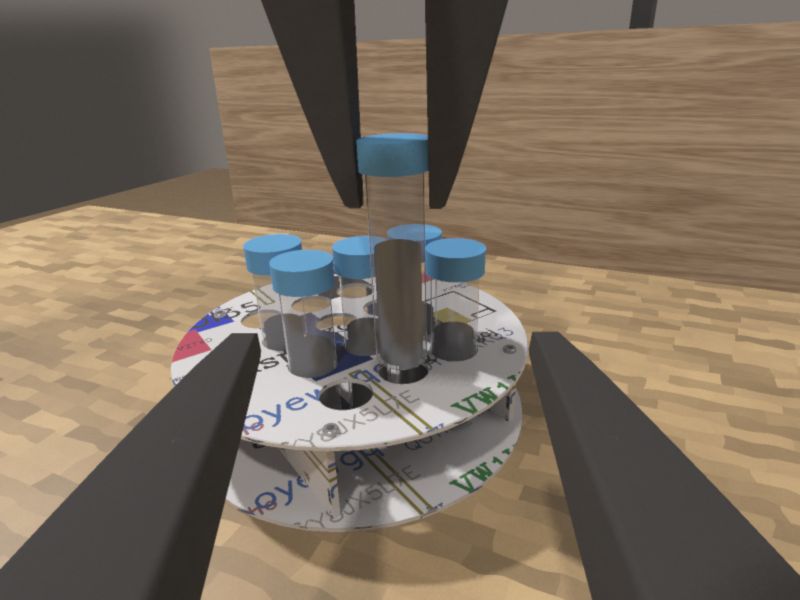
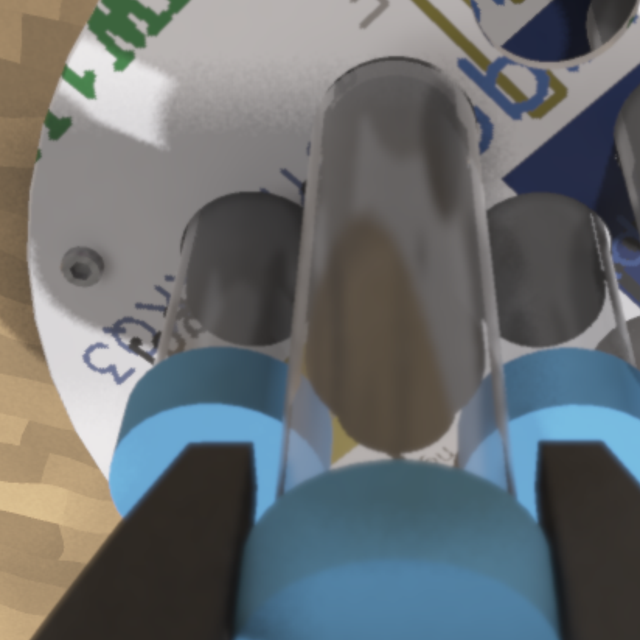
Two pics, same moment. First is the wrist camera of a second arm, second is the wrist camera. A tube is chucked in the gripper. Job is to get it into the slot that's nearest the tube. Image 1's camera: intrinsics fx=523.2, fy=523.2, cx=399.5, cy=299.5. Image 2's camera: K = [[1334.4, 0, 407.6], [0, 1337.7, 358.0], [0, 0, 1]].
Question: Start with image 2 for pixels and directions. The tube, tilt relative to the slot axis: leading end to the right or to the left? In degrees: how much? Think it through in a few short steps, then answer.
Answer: Leading end at (394,133)
50 mm back along its center line: (395,389)
If it were straight, that would be at (391,391)
The difference has a component of 4.4 px to the right
At about 10.93 px/mm, that's 4.4 / 10.93 = 0.4 mm
Its back end leans asin(0.4 / 50) = 0° that way
Final answer: 0 deg

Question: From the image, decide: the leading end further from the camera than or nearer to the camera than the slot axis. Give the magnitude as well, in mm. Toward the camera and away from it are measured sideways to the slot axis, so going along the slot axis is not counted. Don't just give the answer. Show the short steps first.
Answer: Image 2: leading end at (394,133), slot at (396,132)
Image 1: leading end at (401,357), slot at (403,369)
Let g be the gap along the axis, d the offset away from image 2's camera, and s the offset to the right in image 2
s ≈ -0.2 mm
In image 2 it looks 0.2 mm out along the axis: 0.46 g + 0.89 d = 0.2
In image 1 it looks 4.8 mm out along the axis: 0.84 g + 0.53 d + 0.09 s = 4.8
Solving: g = 8.3 mm, d = -4.1 mm
Final answer: nearer, 4.1 mm

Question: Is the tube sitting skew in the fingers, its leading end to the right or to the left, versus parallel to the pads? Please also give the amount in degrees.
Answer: 0 deg
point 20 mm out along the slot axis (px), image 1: (402,326)
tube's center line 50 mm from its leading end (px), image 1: (396,235)
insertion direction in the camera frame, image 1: [0.03, 0.91, 0.42]
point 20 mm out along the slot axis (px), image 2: (395,213)
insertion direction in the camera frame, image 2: [0.00, -0.61, 0.80]
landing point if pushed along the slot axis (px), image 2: (394,102)
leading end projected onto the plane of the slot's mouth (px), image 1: (402,375)

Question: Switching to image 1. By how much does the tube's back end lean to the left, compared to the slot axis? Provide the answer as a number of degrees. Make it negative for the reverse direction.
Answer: 1

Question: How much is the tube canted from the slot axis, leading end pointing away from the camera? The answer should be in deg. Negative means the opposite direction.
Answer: 0
